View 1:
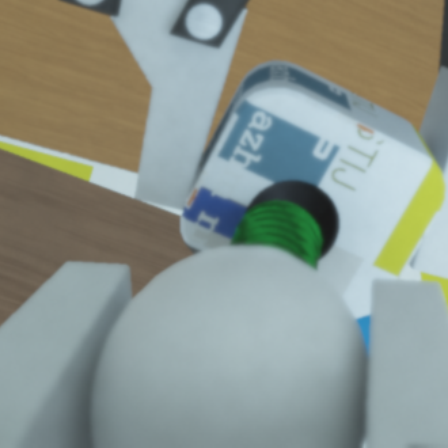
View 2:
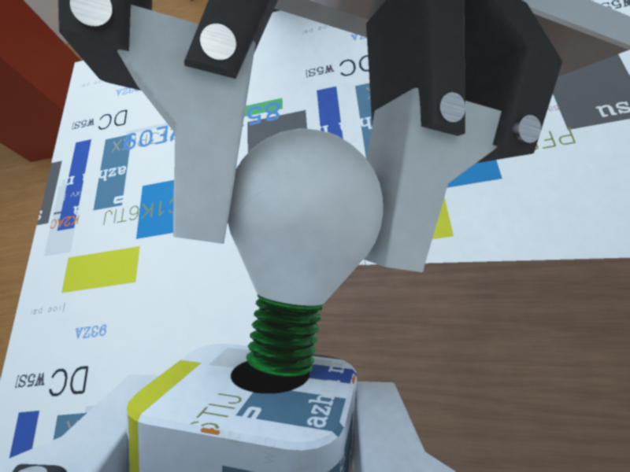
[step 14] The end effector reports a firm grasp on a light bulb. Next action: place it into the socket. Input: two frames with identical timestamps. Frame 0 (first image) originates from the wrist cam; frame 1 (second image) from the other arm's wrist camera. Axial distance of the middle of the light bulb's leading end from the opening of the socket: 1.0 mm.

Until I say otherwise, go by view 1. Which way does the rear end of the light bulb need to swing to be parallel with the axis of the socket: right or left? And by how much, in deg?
Right, 8.7 degrees
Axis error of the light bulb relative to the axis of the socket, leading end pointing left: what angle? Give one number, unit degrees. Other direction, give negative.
-8.7
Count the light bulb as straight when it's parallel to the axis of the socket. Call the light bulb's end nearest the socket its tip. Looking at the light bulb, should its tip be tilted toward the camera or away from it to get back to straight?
away
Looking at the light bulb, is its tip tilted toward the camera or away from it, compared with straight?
toward
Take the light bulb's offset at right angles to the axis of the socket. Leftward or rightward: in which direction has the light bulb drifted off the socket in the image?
Leftward
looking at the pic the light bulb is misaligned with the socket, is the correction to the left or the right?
to the right
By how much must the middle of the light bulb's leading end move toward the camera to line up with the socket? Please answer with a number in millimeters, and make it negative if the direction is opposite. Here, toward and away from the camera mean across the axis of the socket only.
1.2
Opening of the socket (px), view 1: [291, 225]
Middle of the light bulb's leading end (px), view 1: [279, 237]
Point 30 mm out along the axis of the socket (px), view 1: [296, 375]
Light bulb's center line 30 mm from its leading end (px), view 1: [230, 408]
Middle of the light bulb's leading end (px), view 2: [279, 363]
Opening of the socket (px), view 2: [270, 373]
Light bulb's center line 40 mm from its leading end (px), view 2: [316, 137]
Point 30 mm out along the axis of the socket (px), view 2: [273, 197]
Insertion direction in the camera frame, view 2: [-0.03, 0.99, 0.12]
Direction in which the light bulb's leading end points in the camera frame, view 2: [-0.16, 0.99, 0.03]
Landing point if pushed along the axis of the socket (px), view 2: [279, 369]
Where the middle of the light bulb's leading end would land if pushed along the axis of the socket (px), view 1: [279, 233]
